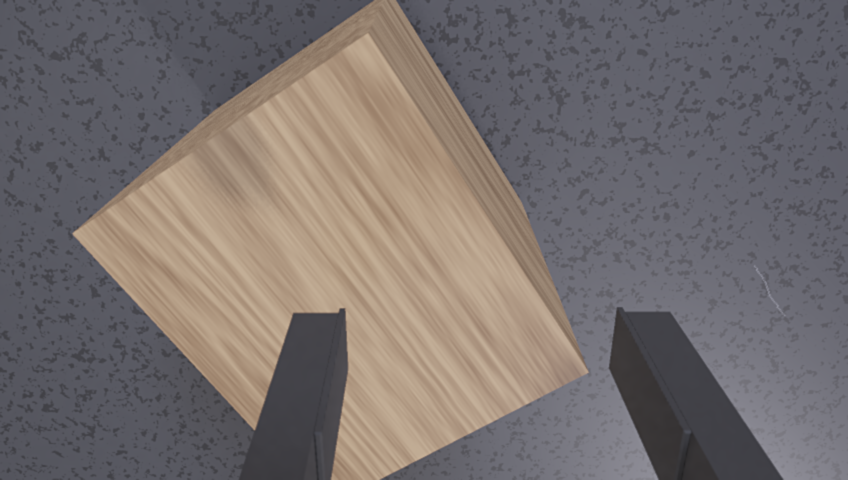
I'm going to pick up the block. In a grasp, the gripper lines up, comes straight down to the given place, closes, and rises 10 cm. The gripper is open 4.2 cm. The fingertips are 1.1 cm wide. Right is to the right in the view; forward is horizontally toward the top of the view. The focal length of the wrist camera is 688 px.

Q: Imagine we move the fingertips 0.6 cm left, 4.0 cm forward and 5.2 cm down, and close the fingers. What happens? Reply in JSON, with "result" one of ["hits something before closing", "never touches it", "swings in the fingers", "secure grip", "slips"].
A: {"result": "hits something before closing"}

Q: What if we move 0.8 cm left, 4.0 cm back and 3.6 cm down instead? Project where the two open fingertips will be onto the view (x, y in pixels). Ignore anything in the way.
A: [333, 405] and [516, 404]

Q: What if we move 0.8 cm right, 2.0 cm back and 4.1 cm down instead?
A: [404, 319] and [591, 318]

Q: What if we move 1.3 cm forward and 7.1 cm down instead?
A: [371, 138] and [543, 138]

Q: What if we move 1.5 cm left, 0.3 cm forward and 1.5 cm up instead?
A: [227, 381] and [535, 379]
